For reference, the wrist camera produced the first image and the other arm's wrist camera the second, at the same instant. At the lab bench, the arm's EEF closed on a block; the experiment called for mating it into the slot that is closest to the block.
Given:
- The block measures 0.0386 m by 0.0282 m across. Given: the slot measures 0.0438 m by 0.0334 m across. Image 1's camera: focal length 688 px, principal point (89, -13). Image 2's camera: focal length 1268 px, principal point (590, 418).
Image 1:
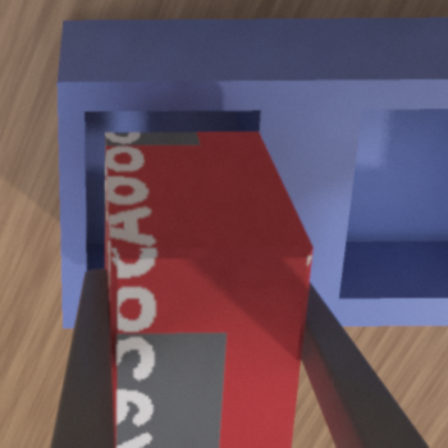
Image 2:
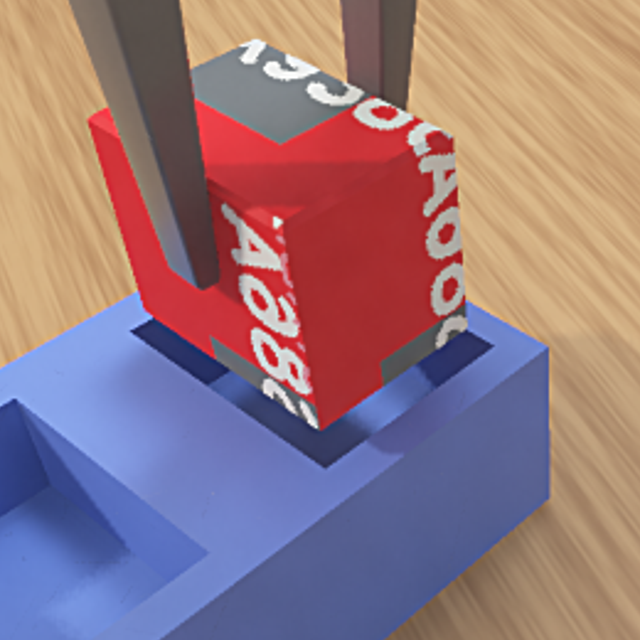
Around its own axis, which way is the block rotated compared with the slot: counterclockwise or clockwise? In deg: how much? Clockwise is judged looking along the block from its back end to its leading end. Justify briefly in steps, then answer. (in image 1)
Across its leading end, its midline runs from (110, 219) to (245, 218)
Matched to the slot, that would run from (110, 219) to (245, 218)
So it's rolled about 0°
Final answer: 0°
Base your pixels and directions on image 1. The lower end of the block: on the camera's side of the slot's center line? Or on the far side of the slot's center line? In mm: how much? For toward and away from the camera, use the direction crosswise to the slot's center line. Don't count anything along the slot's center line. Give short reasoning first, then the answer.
Image 1: leading end at (178, 218), slot at (169, 210)
Image 2: leading end at (306, 324), slot at (311, 338)
Let g be the gap along the axis, d the offset away from image 1's camera, and s the offset to the right in image 1
s ≈ 1.3 mm
In image 1 it looks 1.8 mm out along the axis: 0.59 g + 0.81 d - 0.01 s = 1.8
In image 2 it looks -0.4 mm across the axis (right is positive): -0.72 d - 0.7 s = -0.4
Solving: g = 4.0 mm, d = -0.7 mm
Final answer: camera's side, 0.7 mm
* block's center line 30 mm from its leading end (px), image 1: (202, 342)
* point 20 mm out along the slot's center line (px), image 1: (183, 281)
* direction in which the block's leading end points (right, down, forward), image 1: [0.00, -0.30, 0.95]
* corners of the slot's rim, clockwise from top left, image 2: (129, 331), (300, 232), (494, 346), (325, 469)
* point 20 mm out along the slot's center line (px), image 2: (291, 229)
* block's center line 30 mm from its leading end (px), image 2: (272, 146)
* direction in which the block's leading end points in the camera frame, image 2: [-0.01, 0.72, 0.70]
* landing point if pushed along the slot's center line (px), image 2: (309, 345)
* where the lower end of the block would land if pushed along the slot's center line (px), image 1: (175, 206)
